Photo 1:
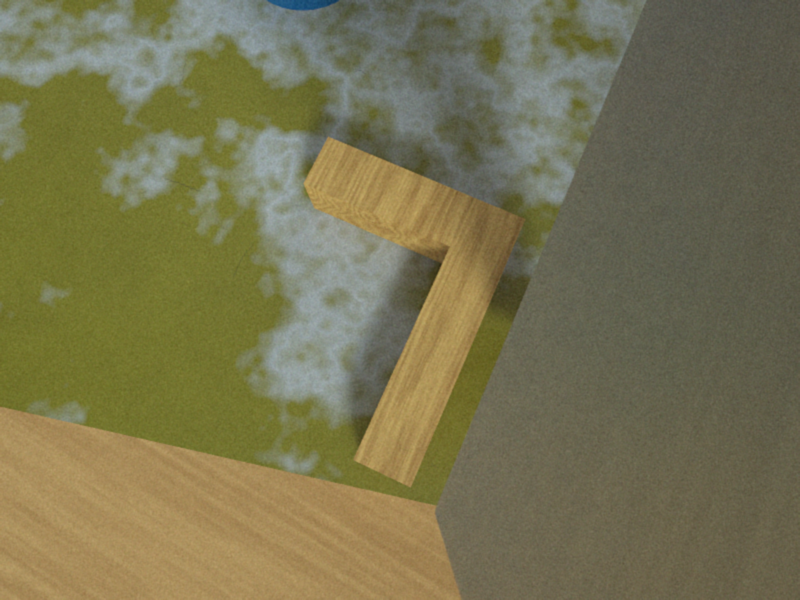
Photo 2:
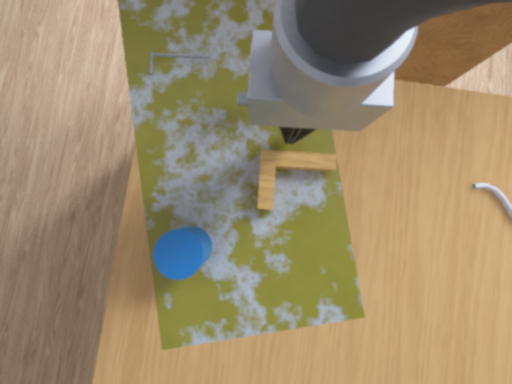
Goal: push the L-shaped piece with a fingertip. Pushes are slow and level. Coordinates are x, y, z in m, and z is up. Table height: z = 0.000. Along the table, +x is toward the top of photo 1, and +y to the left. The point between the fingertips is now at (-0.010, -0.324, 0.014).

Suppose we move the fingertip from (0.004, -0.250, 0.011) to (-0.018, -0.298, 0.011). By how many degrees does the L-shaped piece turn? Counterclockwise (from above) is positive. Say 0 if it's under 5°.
20
